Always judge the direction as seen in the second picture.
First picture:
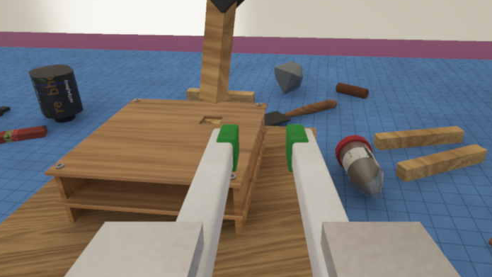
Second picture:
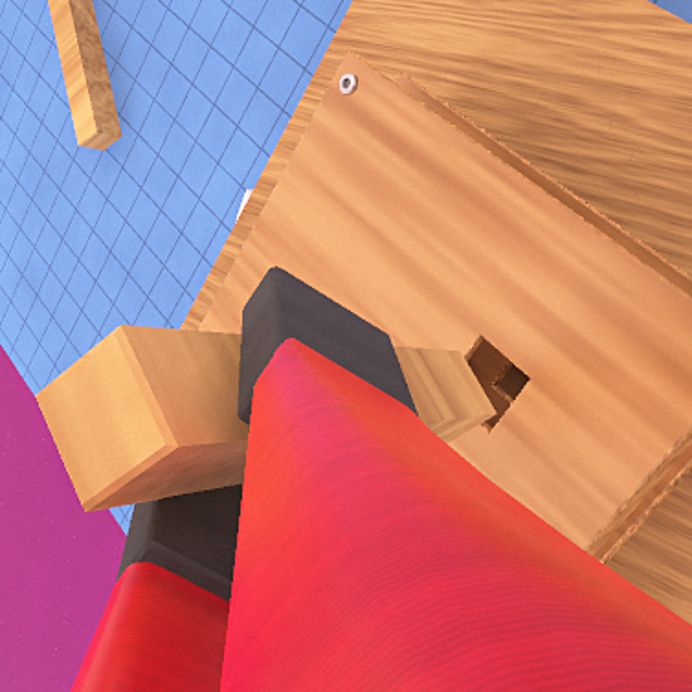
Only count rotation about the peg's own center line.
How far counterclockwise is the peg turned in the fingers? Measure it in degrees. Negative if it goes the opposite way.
-19.5
